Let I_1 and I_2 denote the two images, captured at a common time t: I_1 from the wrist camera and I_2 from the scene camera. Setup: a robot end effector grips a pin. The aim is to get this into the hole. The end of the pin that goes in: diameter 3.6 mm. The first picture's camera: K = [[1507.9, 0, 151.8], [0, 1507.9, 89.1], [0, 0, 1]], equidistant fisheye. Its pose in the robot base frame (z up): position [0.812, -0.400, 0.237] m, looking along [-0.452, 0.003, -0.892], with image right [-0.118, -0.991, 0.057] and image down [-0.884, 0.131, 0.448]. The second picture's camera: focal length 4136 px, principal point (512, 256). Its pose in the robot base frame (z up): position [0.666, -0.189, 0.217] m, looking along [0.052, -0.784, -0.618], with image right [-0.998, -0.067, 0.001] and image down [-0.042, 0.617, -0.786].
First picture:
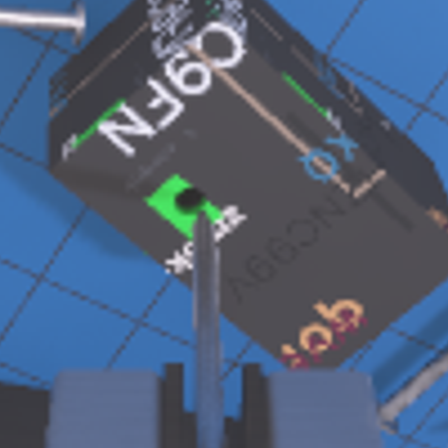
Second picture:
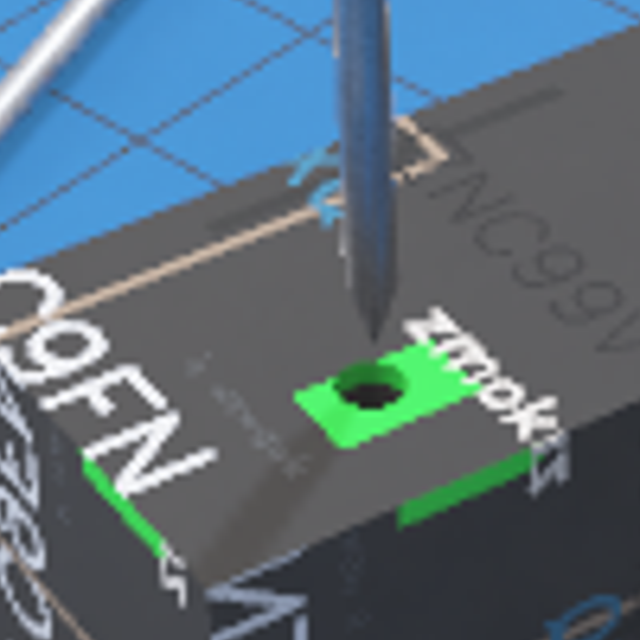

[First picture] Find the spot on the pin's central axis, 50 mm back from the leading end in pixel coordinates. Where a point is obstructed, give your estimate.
(209, 414)
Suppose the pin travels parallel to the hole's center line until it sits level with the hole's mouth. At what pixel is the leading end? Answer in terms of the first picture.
(201, 201)
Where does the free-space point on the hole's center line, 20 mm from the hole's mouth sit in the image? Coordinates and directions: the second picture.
(364, 148)
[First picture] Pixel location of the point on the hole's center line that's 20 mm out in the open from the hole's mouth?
(200, 272)
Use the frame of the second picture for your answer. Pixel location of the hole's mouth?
(371, 384)
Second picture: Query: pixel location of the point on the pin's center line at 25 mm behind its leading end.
(362, 53)
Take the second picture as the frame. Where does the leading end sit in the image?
(374, 339)
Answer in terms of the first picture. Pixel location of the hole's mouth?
(189, 201)
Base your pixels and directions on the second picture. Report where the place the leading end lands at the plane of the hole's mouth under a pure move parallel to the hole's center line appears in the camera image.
(375, 368)
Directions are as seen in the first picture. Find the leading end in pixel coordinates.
(202, 209)
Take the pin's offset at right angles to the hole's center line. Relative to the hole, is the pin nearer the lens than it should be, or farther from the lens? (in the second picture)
Farther
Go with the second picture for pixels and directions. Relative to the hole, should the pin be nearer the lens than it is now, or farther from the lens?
Nearer
